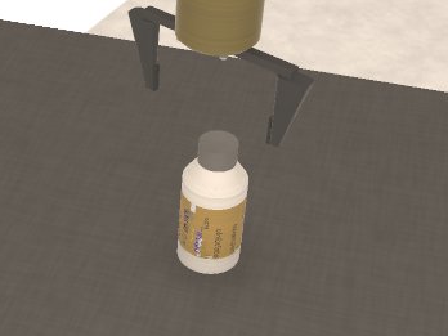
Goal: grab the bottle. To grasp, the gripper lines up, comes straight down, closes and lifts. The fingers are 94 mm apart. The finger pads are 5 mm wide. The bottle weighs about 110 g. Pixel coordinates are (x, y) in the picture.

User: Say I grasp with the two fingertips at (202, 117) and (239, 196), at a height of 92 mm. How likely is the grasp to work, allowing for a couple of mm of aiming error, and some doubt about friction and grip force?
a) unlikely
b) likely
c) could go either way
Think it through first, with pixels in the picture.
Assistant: Way in: clear.
The fingers overlap it by 12 mm from their tips.
Width at the pads: 27 mm
Once gripped, the pads press on it head-on.
Weight: about 110 g
Center of mass: (212, 207), 2 mm horizontally from the middle of where it's gripped
The pads can hold that.
Answer: b
